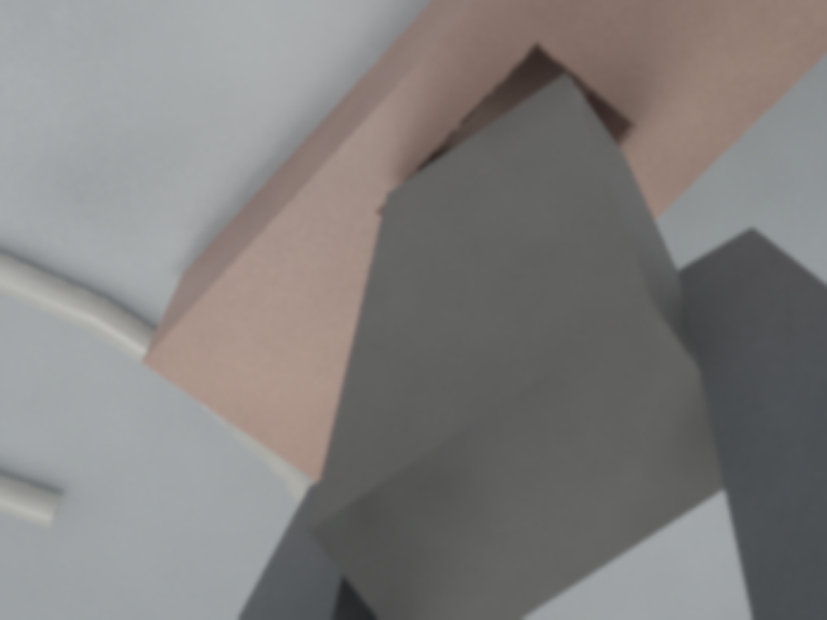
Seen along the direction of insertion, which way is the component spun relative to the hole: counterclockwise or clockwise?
It's spun clockwise.
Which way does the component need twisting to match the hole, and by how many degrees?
Counterclockwise, 13.9°
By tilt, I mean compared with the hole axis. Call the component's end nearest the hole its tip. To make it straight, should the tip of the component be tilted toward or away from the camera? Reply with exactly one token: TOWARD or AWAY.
TOWARD
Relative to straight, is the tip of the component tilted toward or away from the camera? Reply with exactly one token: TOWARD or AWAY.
AWAY
